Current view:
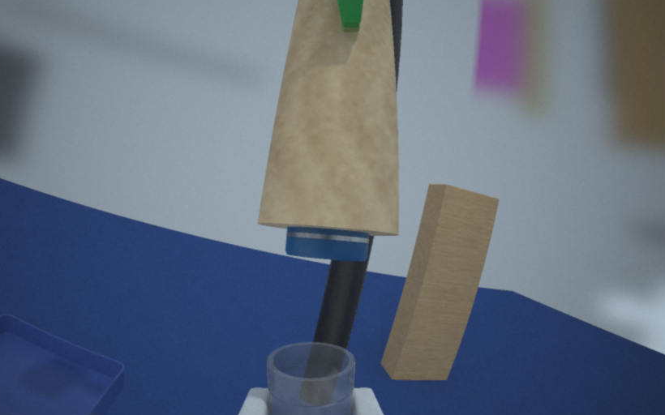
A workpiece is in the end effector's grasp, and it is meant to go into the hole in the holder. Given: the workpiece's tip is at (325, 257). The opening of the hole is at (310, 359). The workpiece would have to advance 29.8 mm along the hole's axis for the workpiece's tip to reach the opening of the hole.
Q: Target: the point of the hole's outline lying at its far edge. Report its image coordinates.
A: (311, 344)

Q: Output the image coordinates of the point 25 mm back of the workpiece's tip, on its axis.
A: (334, 156)

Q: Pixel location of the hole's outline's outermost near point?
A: (310, 378)

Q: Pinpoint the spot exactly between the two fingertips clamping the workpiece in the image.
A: (347, 56)

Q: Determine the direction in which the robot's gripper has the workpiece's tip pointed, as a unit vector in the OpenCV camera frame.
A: [-0.09, 0.98, -0.18]

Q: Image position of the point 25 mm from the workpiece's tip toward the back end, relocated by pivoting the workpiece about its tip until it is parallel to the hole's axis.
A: (325, 152)

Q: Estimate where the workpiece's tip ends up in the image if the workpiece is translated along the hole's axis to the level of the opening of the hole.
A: (324, 368)

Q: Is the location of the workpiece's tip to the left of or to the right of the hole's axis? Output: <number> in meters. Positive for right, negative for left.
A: 0.0036

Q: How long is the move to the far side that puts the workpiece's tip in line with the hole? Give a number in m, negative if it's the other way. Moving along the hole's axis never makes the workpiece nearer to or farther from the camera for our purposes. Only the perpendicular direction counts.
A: 0.0050

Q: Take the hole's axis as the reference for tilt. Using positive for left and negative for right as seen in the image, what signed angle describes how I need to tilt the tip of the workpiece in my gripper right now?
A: -5°

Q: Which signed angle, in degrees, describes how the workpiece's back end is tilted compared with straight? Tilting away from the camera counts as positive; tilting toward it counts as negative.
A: +9°

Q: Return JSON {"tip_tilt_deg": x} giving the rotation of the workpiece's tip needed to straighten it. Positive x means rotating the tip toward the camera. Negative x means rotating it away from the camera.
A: {"tip_tilt_deg": -9}
